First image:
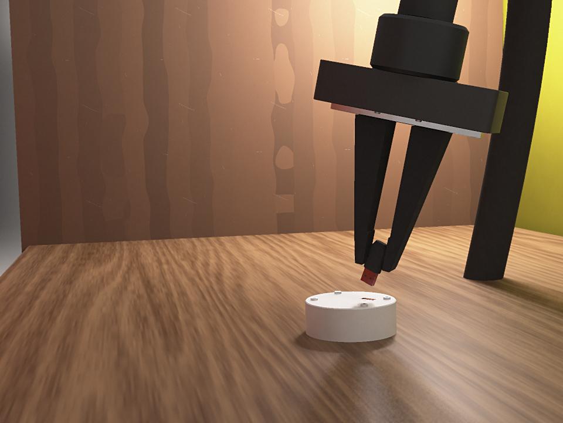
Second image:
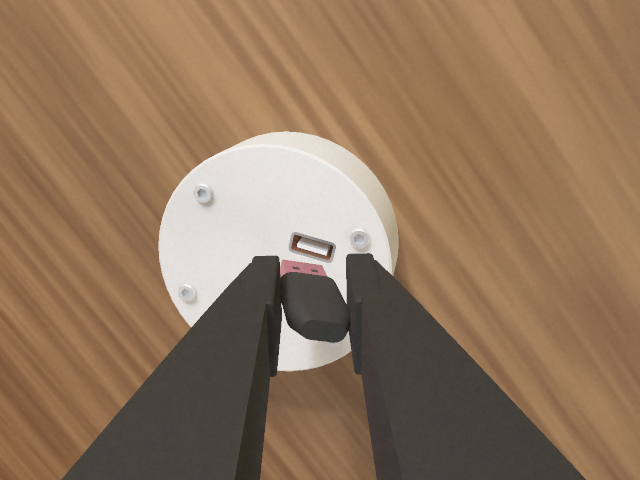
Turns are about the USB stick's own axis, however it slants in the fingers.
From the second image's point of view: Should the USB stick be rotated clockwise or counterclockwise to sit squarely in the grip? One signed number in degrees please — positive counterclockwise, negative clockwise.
+14

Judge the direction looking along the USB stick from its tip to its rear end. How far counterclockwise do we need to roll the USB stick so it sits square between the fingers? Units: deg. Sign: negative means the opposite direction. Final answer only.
-14

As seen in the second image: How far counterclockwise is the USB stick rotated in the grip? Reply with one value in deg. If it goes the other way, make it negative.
-14

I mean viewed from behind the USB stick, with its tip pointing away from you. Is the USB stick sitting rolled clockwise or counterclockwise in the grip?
clockwise
